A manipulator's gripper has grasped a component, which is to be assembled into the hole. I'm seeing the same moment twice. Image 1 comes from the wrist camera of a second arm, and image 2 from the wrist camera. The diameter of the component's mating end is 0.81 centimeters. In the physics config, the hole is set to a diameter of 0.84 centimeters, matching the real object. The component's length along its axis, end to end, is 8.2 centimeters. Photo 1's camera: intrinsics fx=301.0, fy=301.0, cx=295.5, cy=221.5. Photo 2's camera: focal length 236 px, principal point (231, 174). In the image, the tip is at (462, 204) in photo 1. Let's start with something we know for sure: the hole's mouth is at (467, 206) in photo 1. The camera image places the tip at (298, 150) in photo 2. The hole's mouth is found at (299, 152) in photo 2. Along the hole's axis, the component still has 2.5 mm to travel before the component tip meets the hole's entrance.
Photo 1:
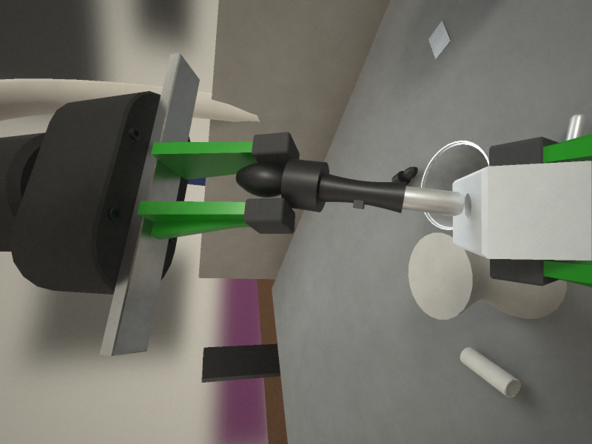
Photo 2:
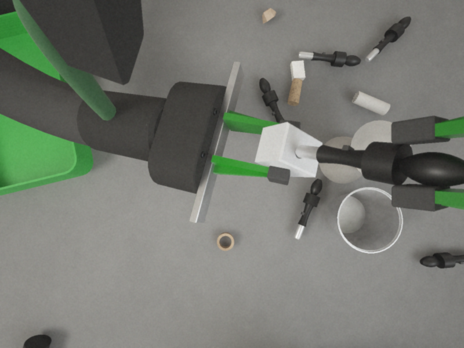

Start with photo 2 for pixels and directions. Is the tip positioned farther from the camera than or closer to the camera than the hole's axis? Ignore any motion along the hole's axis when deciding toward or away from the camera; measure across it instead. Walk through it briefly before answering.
Photo 2: tip at (298, 150), hole at (299, 152)
Photo 1: tip at (462, 204), hole at (467, 206)
Let g be the gap along the axis, d the offset away from photo 2's camera, and s the offset downward in photo 2
s ≈ -1.1 mm
In photo 2 it looks -0.4 mm out along the axis: 0.75 g + 0.66 d = -0.4
In photo 1 it looks 1.5 mm out along the axis: 0.97 g + 0.23 d + 0.1 s = 1.5
Solving: g = 2.5 mm, d = -3.4 mm
Final answer: closer
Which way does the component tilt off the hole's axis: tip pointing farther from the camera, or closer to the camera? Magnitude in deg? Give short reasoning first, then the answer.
If it were straight, the component would be seen about 48° from end-on
It's seen about 48° from end-on
Its rear end leans 48 - 48 = 0°
Final answer: 0 deg
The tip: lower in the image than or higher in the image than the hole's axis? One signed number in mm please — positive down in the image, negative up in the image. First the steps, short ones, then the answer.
Tip at (298, 150), hole at (299, 152)
Gap along the axis ≈ 2.5 mm
Pushed straight in, it lands at (295, 151)
Its miss has a component of 1.6 px up in the image
Scale that way ≈ 1.51 px/mm
Offset = 1.6 / 1.51 = 1.1 mm
Final answer: -1.1
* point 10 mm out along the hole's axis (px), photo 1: (435, 206)
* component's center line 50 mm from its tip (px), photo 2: (378, 161)
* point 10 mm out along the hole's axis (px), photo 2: (311, 151)
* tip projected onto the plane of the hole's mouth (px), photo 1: (470, 204)
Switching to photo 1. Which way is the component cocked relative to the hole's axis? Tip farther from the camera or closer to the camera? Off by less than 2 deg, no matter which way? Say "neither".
closer
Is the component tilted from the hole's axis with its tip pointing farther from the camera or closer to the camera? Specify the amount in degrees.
closer, 3 deg
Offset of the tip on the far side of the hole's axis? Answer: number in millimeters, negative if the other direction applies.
-3.6
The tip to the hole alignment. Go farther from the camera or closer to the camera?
farther
